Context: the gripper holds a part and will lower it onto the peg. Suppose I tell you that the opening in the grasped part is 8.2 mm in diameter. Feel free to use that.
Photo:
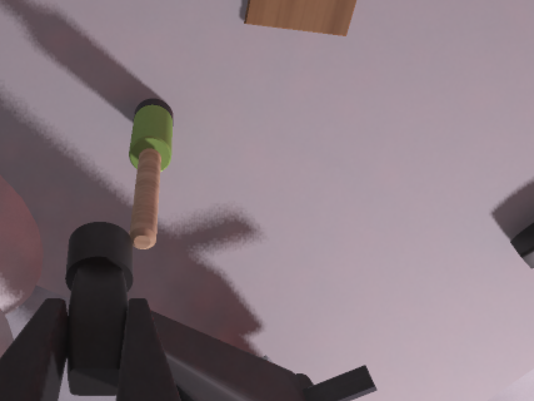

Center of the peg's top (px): [142, 241]
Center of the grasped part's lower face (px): [100, 244]
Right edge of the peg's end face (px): [150, 243]
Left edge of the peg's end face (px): [134, 240]
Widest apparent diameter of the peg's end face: 17 px
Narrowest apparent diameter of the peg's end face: 13 px
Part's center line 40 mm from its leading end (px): [96, 363]
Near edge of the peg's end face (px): [143, 235]
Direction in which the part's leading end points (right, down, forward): [-0.07, -0.71, 0.70]
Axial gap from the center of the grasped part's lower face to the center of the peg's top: 1 mm
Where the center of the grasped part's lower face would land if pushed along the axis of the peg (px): [101, 241]

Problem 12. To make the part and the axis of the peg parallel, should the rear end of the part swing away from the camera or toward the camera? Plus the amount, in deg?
Toward, 6 degrees

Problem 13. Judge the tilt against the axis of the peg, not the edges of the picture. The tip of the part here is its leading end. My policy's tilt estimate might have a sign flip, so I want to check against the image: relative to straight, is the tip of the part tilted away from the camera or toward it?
The tip is tilted toward the camera.

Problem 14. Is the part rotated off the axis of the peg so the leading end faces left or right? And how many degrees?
Left, 5 degrees

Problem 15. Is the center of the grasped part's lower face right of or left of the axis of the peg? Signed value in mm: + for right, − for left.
-11

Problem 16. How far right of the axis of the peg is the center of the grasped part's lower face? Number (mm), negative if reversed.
-11
